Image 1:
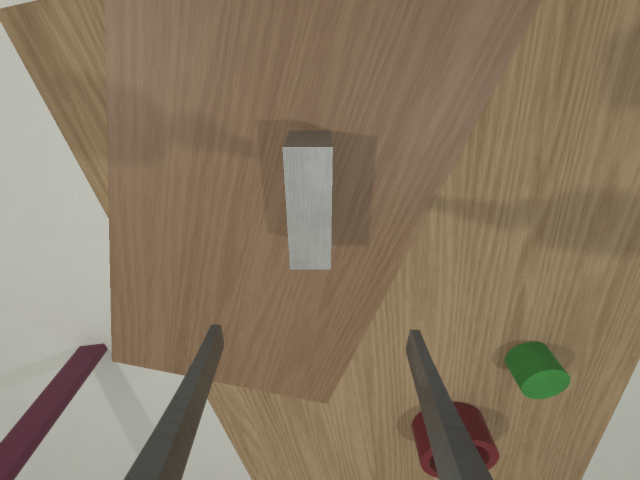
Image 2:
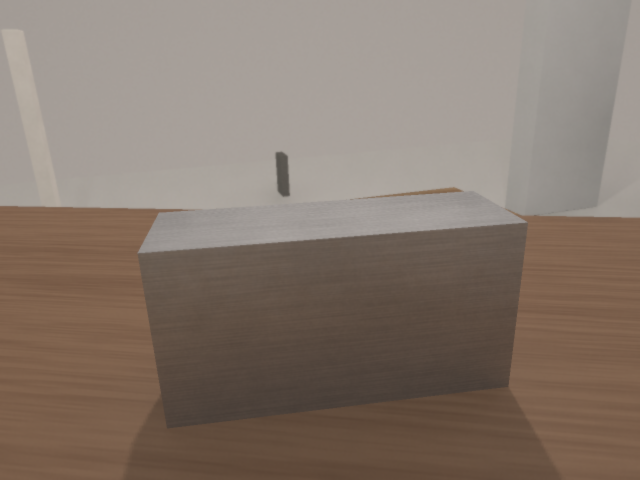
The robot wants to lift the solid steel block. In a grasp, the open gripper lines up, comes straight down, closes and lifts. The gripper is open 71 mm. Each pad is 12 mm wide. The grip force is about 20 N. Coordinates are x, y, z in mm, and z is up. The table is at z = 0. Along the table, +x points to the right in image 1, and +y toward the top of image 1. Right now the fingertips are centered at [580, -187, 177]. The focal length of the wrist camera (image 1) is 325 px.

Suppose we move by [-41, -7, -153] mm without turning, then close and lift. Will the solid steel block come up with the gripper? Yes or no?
No

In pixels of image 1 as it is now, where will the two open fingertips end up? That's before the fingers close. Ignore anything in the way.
[223, 195] and [312, 198]
